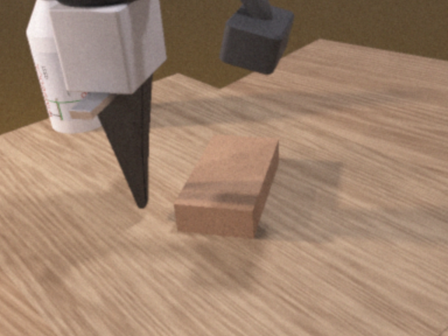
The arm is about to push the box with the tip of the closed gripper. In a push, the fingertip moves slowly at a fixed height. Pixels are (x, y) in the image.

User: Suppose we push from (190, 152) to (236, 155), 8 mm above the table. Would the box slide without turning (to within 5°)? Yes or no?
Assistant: No
